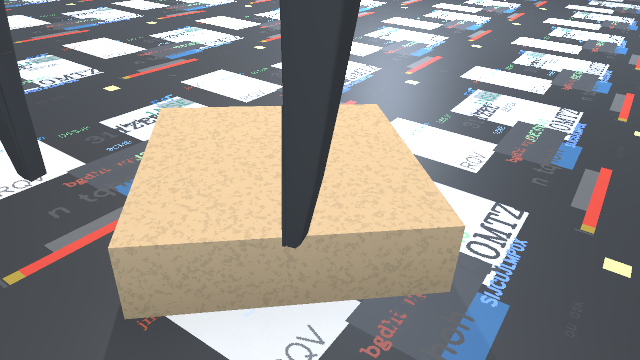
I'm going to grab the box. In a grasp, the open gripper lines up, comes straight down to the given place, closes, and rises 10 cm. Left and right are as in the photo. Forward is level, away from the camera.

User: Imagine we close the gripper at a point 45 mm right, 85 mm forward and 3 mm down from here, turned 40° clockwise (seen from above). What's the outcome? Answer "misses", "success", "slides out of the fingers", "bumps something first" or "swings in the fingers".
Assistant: misses
